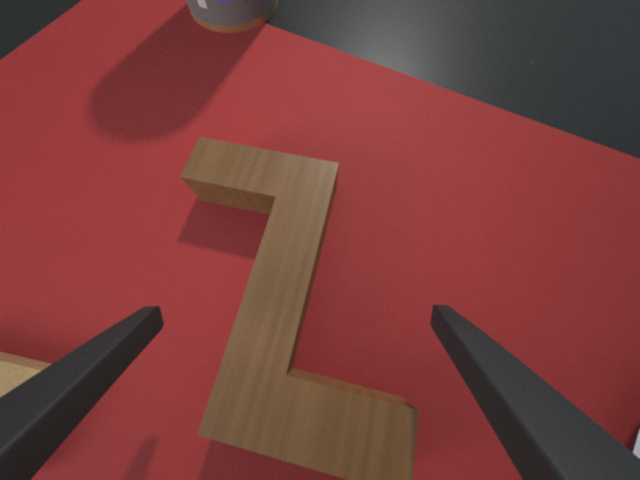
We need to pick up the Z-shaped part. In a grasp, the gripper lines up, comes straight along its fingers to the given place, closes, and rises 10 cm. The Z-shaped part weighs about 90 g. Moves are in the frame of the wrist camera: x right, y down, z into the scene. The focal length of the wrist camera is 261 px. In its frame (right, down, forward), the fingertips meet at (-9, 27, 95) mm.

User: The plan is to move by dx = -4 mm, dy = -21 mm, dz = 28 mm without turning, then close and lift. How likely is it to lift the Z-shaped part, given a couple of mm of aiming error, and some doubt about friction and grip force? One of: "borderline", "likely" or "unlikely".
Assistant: borderline
